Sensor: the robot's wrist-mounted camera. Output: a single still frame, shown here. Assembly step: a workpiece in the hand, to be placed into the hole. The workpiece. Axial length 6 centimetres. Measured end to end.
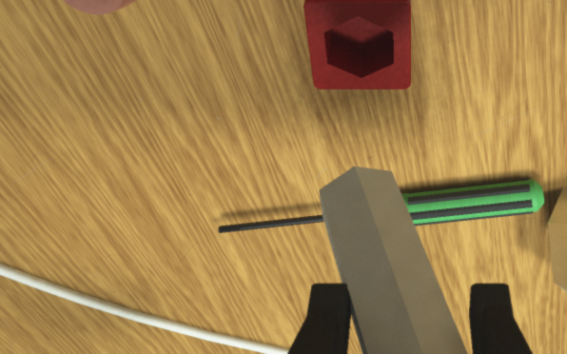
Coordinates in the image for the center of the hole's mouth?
[359, 48]
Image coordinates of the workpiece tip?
[355, 190]
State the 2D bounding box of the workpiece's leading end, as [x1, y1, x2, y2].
[324, 166, 385, 212]
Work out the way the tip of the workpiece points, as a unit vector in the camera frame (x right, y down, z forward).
[-0.32, -0.61, 0.72]
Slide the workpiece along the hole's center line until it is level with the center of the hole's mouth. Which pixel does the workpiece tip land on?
[366, 55]
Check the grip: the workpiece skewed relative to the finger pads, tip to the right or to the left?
left
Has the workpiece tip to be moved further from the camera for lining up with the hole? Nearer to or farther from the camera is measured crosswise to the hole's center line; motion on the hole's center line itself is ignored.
no
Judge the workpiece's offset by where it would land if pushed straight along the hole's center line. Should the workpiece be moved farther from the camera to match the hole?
No
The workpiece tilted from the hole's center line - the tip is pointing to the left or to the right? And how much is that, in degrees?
19° left
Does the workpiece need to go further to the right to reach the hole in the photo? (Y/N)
N
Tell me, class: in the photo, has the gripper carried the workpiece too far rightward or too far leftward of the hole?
It has carried it too far rightward.
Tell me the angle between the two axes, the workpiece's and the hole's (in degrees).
19
